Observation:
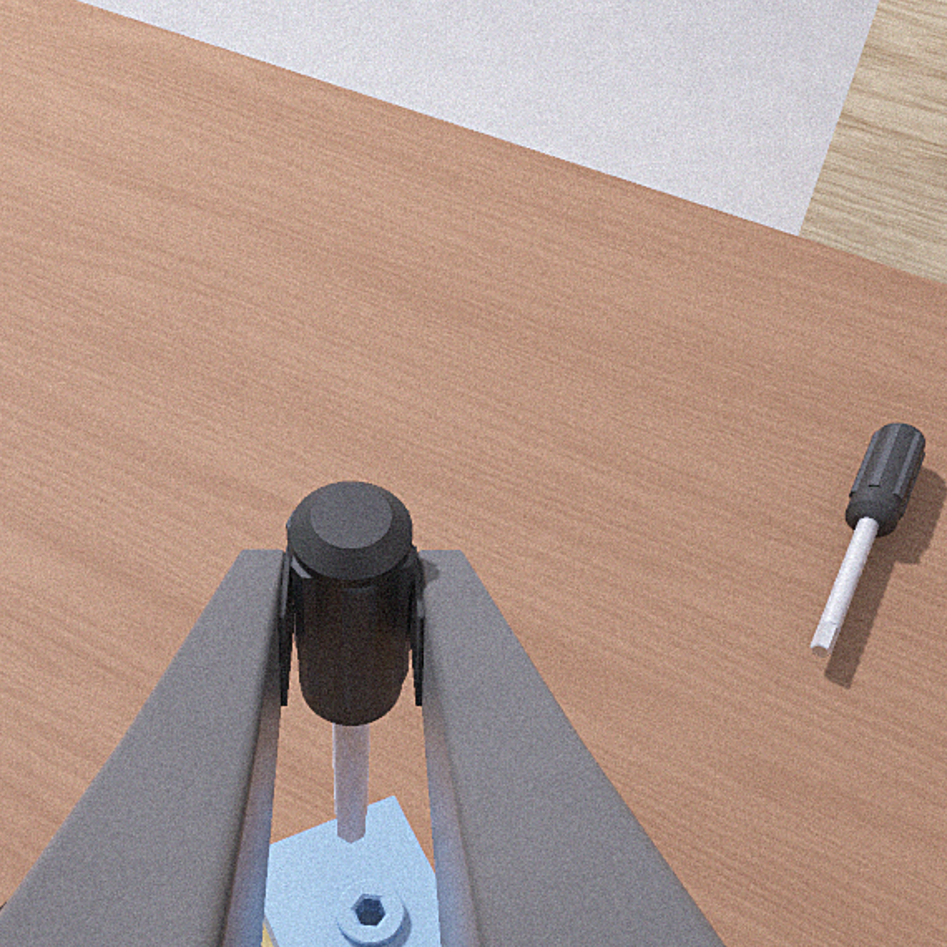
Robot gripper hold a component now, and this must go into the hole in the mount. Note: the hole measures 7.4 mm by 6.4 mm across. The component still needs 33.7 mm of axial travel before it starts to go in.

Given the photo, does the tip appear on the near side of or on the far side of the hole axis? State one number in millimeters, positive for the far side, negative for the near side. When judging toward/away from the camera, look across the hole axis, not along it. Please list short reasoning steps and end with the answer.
Tip at (351, 829), hole at (370, 910)
Gap along the axis ≈ 33.7 mm
Pushed straight in, it lands at (351, 895)
Its miss has a component of 15.7 px to the far side
Scale that way ≈ 4.12 px/mm
Offset = 15.7 / 4.12 = 3.8 mm
Answer: 3.8

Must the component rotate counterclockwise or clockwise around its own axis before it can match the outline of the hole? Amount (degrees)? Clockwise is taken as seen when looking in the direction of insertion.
24° counterclockwise

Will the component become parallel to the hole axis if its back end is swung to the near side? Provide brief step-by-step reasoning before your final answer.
If it were straight, the component would be seen about 26° from end-on
It's seen about 23° from end-on
Its back end leans 26 - 23 = 3° to the near side, so its tip points to the far side
Answer: No

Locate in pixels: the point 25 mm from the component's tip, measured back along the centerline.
(351, 777)

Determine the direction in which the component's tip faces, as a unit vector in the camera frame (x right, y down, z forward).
[0.00, 0.55, 0.83]

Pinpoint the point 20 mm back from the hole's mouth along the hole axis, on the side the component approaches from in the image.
(371, 874)

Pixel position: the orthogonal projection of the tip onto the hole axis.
(371, 846)

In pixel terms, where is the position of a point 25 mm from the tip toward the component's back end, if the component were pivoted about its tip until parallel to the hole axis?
(350, 771)
